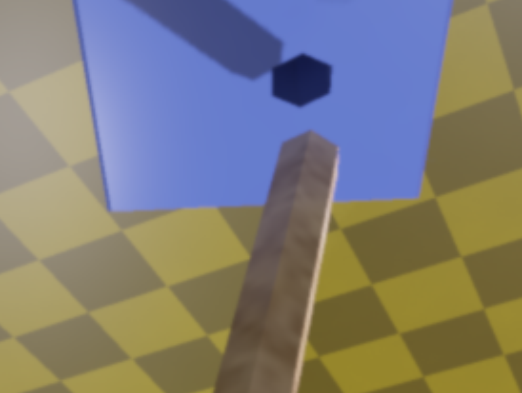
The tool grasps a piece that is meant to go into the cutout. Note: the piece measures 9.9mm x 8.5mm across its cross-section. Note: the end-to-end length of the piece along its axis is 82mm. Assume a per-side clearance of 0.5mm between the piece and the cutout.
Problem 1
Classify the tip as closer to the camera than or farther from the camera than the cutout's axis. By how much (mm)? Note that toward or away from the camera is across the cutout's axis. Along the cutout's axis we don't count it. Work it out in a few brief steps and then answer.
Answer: Tip at (309, 158), cutout at (301, 81)
Gap along the axis ≈ 17.1 mm
Pushed straight in, it lands at (301, 82)
Its miss has a component of 1.8 px farther from the camera
Scale that way ≈ 4.95 px/mm
Offset = 1.8 / 4.95 = 0.4 mm
Final answer: 0.4 mm farther
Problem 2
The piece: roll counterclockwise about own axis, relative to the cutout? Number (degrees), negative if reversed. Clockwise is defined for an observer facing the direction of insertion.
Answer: 0
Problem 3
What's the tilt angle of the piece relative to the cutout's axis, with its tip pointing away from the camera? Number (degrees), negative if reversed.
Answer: +16
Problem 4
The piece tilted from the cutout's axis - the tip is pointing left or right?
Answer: Right
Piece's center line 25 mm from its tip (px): (288, 249)
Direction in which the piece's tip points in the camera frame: [0.18, -0.64, 0.74]
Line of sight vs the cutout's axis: 40°
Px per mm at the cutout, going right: 6.3
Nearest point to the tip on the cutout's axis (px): (309, 156)
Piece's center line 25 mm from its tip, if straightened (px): (323, 286)
